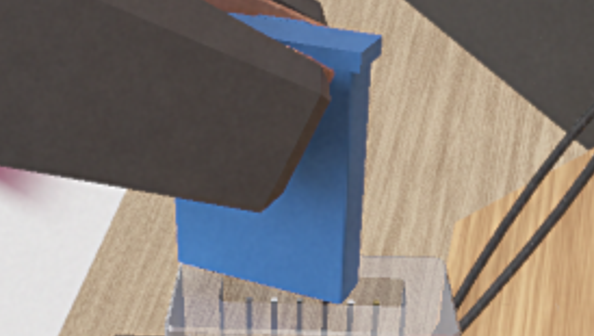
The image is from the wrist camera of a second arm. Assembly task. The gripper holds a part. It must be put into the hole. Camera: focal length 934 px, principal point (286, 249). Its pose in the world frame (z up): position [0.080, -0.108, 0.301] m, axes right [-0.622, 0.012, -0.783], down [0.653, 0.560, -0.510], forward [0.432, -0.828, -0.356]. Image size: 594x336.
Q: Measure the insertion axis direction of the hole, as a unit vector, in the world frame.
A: [0.79, 0.06, -0.61]
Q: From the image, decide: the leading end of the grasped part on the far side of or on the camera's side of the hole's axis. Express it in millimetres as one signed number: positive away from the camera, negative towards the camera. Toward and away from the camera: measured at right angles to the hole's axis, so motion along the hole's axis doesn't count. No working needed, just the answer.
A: 0.3
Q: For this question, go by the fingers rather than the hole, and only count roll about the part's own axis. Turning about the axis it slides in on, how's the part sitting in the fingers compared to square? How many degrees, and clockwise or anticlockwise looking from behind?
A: 23 degrees clockwise
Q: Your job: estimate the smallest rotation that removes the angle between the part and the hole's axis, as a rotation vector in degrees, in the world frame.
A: [0, 0, 0]
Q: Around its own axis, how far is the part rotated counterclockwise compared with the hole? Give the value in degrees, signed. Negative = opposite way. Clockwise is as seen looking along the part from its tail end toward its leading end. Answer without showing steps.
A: -23
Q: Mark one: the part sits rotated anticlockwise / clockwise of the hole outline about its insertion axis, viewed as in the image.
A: clockwise
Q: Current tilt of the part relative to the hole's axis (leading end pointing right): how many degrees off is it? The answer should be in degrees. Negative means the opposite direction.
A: 0
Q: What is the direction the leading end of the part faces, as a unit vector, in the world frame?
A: [0.79, 0.06, -0.61]
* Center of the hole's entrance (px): (313, 289)
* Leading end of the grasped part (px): (266, 273)
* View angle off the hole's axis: 57°
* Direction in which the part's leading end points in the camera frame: [-0.01, 0.86, 0.50]
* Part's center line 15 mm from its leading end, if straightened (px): (266, 155)
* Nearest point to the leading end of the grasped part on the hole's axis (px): (313, 275)
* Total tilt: 0°
